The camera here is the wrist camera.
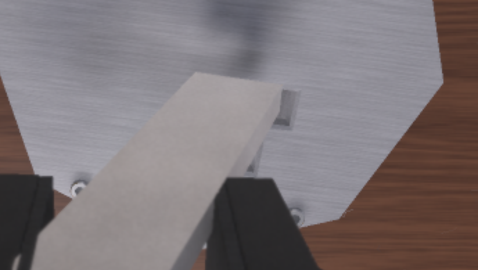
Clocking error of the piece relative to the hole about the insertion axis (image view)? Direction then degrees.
CCW 5.6 deg

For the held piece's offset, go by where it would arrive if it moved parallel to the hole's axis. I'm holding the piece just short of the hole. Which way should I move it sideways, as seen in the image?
Right.

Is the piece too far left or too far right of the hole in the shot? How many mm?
Left, 0.7 mm

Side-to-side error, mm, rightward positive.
-0.7 mm

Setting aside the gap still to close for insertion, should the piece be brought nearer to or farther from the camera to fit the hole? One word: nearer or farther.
farther

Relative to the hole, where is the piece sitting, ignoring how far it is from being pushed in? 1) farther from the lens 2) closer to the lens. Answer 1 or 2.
2

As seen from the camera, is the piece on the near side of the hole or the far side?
near

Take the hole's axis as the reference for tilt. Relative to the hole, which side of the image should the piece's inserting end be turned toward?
Left

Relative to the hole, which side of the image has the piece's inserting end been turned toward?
Right
